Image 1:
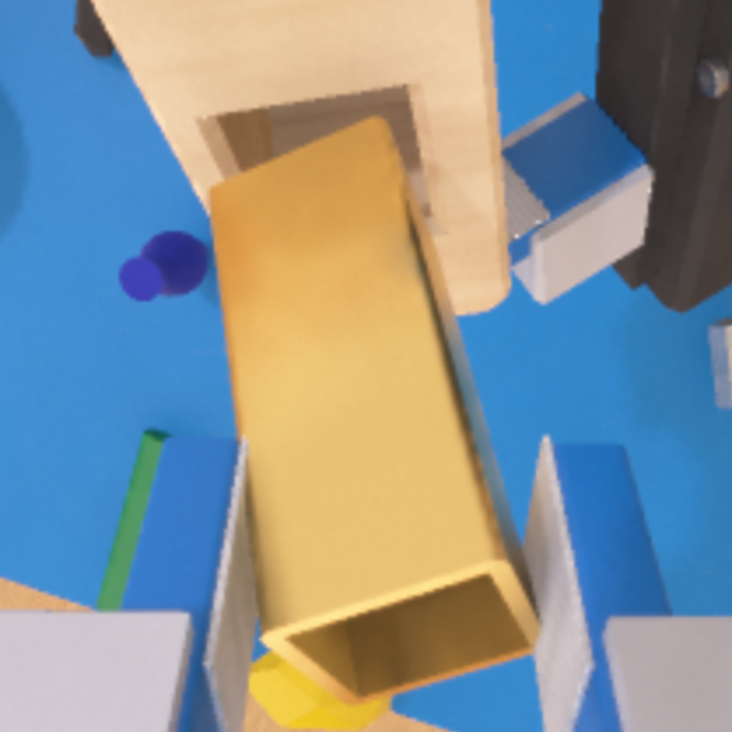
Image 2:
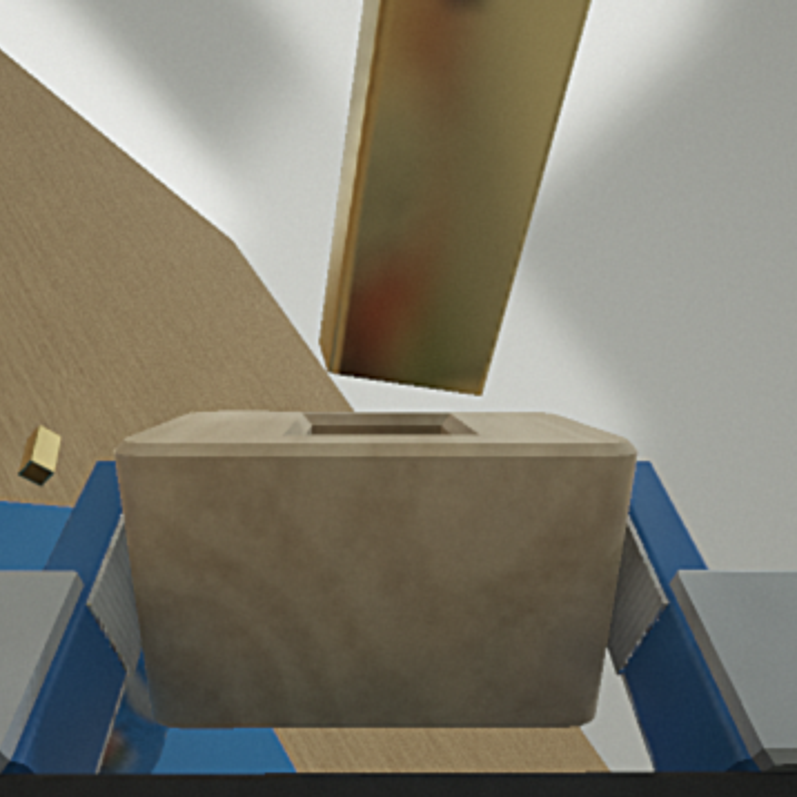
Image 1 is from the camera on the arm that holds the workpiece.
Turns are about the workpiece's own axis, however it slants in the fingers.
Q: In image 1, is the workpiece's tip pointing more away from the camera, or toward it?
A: Away
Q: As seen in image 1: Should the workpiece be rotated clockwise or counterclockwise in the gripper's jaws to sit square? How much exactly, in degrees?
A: 20 degrees clockwise
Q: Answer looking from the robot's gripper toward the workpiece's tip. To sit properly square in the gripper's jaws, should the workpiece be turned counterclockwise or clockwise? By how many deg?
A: 20 degrees clockwise
